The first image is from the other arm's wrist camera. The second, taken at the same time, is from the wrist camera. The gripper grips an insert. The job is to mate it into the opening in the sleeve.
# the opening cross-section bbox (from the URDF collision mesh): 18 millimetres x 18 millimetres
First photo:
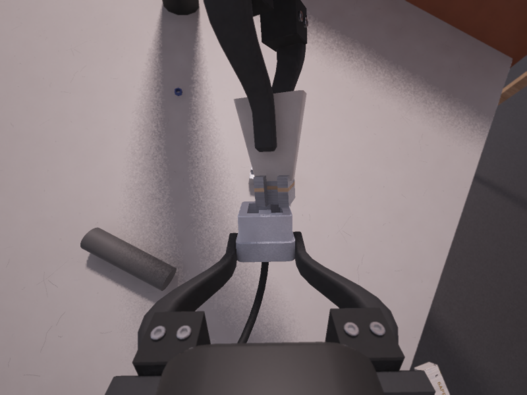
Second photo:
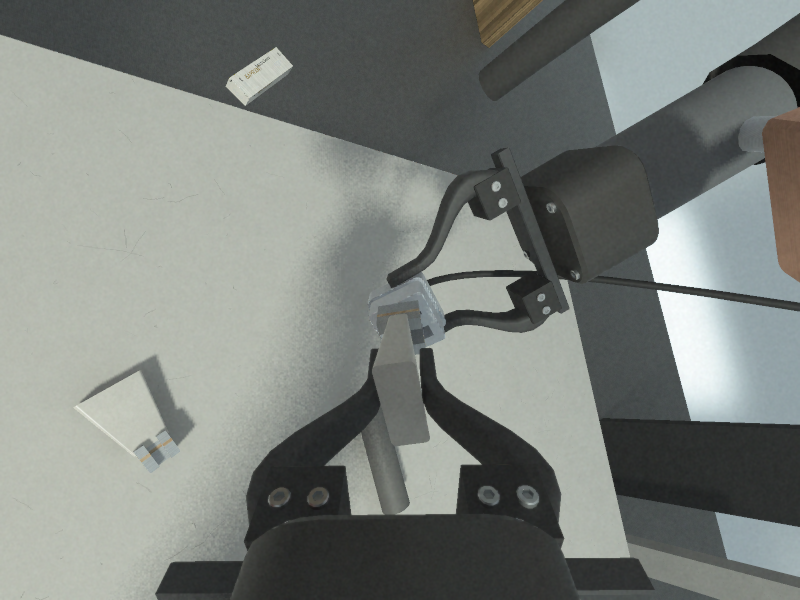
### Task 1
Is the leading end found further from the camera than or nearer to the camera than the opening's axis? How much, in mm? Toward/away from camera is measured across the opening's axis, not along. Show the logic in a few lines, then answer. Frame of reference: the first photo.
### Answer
The first photo: leading end at (276, 202), opening at (264, 207)
The second photo: leading end at (401, 319), opening at (407, 327)
Let g be the gap along the axis, d the offset away from the first photo's camera, and s the offset to the right in the first photo
s ≈ 6.2 mm
In the first photo it looks 2.4 mm out along the axis: 0.95 g + 0.3 d - 0.01 s = 2.4
In the second photo it looks -2.4 mm across the axis (right is positive): -0.9 d - 0.43 s = -2.4
Solving: g = 2.7 mm, d = -0.3 mm
Final answer: 0.3 mm nearer

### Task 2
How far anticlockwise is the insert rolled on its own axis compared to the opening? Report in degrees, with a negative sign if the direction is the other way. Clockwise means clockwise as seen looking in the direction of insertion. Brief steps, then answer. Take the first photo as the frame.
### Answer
Across its leading end, its midline runs from (261, 202) to (291, 203)
Matched to the opening, that would run from (261, 203) to (291, 201)
So it's rolled about 18° clockwise
Final answer: -18

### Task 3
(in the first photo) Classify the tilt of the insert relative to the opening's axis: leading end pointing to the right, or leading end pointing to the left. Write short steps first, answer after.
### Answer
Leading end at (276, 202)
20 mm back along its center line: (274, 165)
If it were straight, that would be at (276, 165)
The difference has a component of 1.9 px to the left
At about 1.96 px/mm, that's 1.9 / 1.96 = 1.0 mm
Its back end leans asin(1.0 / 20) = 3° that way, so its leading end points to the right
Final answer: right

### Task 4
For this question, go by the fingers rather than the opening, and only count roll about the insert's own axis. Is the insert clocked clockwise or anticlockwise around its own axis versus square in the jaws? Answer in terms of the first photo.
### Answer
anticlockwise
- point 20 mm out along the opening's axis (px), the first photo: (263, 170)
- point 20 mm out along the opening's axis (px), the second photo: (407, 352)
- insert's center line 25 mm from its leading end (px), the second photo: (402, 353)
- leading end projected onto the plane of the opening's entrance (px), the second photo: (401, 316)
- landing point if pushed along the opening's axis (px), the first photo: (276, 207)

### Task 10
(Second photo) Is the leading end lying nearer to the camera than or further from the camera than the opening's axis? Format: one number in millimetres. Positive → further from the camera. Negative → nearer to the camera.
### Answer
-5.7

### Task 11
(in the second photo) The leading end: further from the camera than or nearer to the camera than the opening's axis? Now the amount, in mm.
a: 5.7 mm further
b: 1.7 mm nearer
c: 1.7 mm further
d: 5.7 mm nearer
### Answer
d
